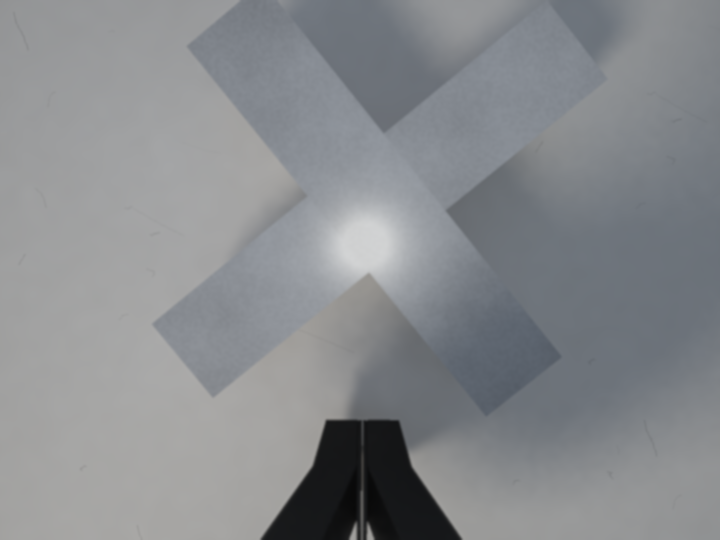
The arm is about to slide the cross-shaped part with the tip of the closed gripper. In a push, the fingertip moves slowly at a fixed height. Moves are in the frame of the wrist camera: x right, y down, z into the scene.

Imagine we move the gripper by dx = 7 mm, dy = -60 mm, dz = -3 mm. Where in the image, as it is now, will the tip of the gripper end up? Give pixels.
(387, 224)

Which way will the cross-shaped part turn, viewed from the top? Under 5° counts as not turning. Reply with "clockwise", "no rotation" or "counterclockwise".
counterclockwise
